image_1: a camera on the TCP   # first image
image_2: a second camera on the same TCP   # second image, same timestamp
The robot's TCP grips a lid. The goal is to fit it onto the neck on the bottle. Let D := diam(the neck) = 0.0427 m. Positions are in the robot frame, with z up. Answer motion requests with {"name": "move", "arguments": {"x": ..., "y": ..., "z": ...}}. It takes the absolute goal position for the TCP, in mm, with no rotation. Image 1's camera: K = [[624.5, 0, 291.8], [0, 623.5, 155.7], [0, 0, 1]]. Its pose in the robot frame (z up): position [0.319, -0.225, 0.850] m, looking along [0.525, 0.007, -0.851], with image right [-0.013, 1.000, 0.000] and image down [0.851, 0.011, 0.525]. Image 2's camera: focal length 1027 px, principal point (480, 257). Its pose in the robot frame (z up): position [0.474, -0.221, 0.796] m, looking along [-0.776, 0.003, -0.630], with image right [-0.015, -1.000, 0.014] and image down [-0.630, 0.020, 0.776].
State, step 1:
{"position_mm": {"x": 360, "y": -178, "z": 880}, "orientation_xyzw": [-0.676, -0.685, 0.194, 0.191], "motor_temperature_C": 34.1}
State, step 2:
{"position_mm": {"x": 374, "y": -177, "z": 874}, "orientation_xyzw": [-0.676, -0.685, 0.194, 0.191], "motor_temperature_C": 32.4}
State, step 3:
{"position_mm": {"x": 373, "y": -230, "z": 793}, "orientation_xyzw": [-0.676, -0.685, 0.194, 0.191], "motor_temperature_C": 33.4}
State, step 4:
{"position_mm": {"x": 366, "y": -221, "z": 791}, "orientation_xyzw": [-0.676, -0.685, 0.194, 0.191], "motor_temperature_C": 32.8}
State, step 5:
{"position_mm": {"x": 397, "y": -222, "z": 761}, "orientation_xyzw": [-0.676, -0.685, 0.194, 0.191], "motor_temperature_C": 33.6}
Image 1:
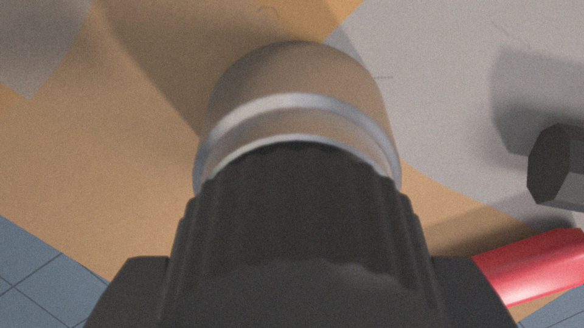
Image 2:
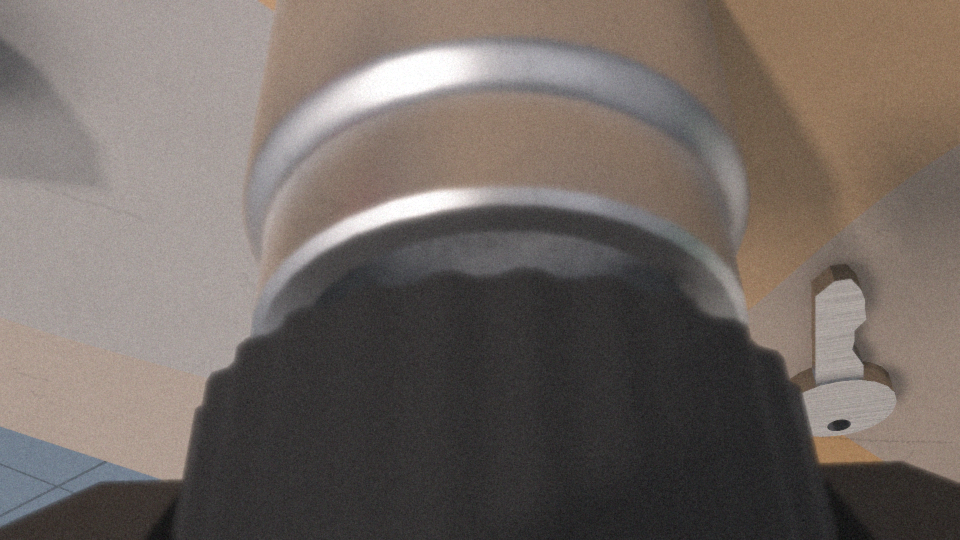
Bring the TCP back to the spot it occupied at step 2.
{"name": "move", "arguments": {"x": 374, "y": -177, "z": 874}}
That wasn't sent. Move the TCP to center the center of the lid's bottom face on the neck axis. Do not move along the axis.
{"name": "move", "arguments": {"x": 397, "y": -222, "z": 761}}
